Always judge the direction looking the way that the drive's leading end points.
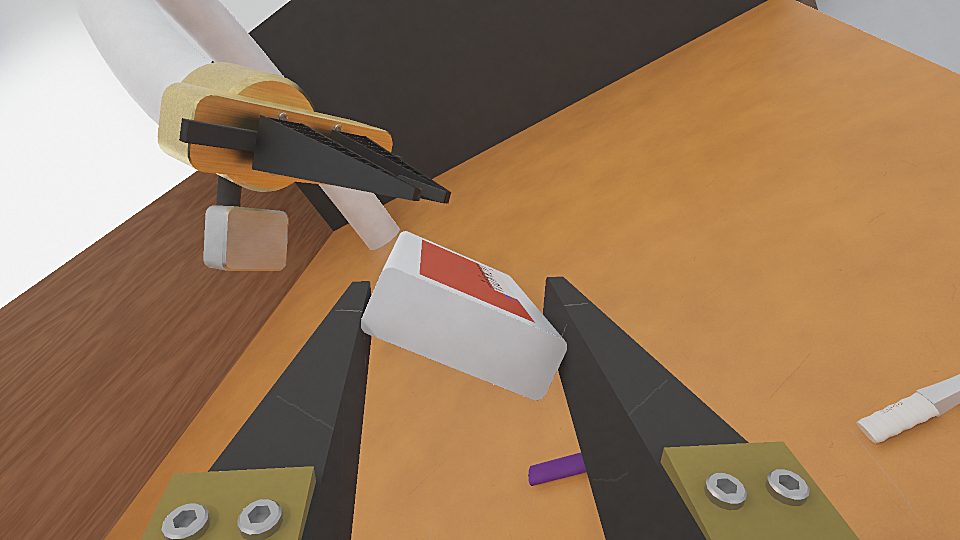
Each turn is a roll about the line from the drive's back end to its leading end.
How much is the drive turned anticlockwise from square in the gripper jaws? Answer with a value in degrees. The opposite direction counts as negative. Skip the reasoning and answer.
-25
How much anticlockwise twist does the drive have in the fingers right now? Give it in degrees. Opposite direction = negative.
-25
